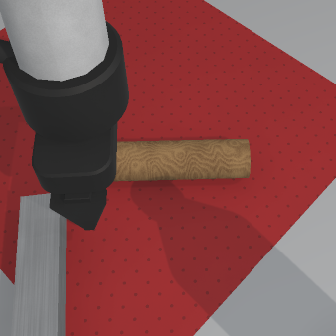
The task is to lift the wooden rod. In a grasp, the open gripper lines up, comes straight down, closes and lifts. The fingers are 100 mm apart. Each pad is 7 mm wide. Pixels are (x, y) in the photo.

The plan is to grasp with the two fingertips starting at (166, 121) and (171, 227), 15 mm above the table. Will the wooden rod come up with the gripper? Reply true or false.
true
